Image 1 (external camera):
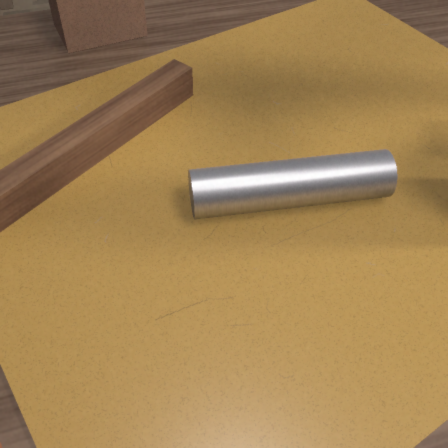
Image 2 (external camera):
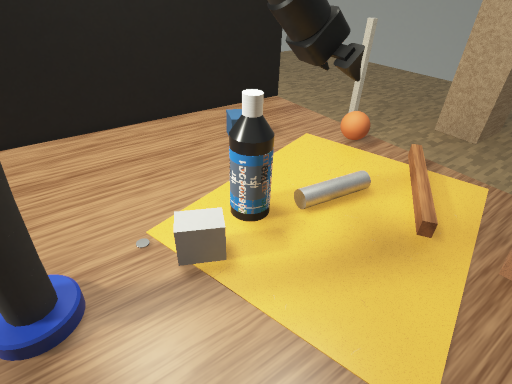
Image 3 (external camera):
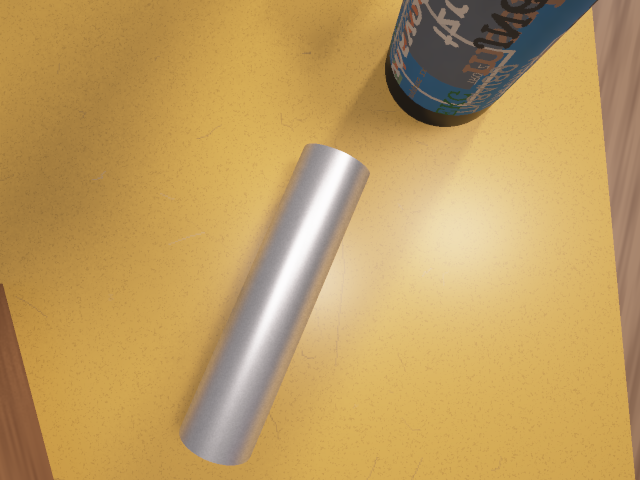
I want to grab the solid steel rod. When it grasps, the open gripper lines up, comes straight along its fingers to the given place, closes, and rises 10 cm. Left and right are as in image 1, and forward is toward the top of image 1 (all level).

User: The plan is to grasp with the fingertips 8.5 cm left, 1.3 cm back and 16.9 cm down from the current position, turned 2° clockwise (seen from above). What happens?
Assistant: The fingers miss it, and close on air.
